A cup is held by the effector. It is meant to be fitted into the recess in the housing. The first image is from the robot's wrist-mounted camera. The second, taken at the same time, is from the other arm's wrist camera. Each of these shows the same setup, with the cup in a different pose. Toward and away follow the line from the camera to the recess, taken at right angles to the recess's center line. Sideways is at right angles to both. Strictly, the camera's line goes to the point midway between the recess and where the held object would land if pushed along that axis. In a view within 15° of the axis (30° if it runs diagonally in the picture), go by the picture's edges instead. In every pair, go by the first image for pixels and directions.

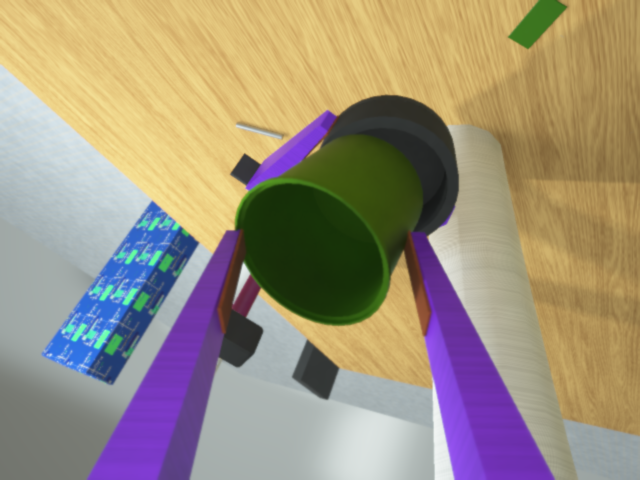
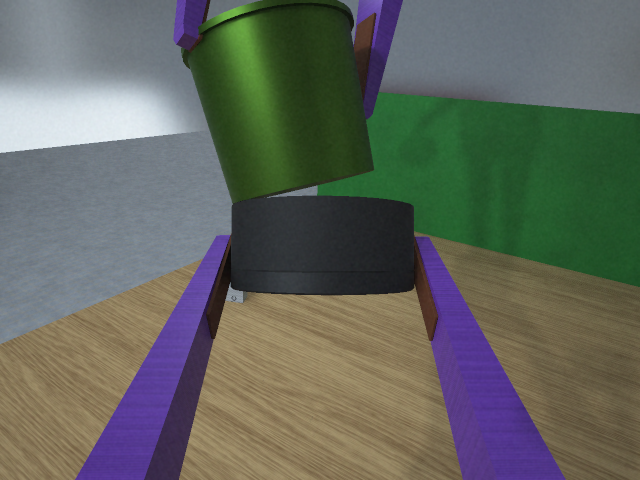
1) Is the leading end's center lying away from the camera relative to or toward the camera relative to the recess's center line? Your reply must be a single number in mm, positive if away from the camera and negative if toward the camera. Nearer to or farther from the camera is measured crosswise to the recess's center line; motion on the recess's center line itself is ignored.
-1
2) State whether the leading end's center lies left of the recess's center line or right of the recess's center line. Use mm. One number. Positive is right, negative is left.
-7
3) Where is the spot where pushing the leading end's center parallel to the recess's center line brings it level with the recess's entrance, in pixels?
[365, 184]
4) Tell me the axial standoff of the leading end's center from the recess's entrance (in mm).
7 mm

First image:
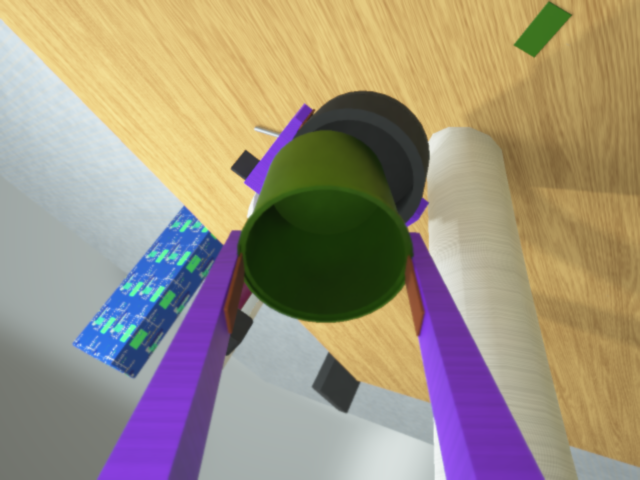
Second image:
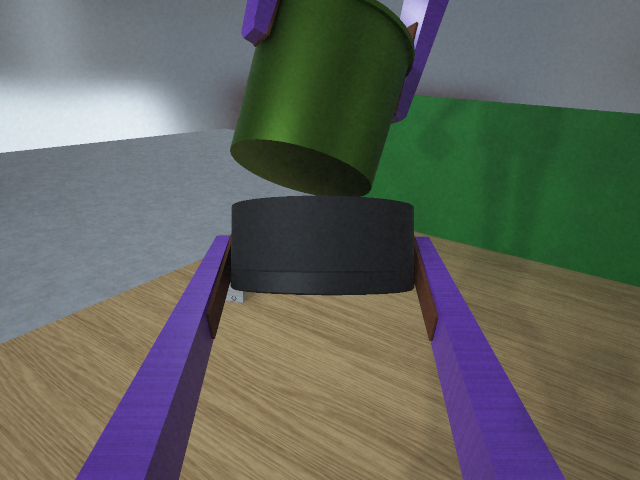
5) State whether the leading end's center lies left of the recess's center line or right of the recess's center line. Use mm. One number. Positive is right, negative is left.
-8
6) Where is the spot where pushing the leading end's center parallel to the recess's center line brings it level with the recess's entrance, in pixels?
[333, 174]
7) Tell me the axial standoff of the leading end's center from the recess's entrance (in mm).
12 mm

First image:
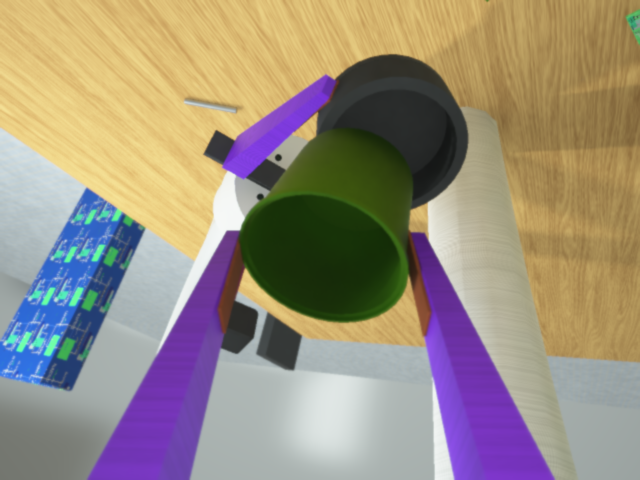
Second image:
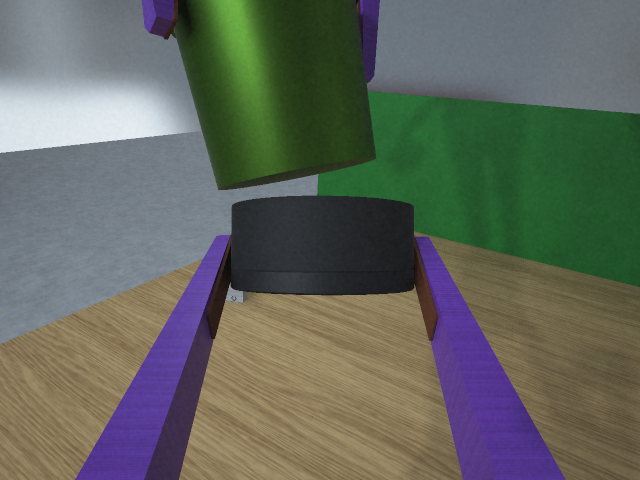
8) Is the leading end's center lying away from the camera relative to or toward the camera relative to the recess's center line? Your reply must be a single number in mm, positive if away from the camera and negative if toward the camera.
6
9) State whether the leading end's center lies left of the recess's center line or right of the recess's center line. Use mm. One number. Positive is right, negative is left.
-18
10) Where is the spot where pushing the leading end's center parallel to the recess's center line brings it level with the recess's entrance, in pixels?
[351, 172]
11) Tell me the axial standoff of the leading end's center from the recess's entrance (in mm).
9 mm
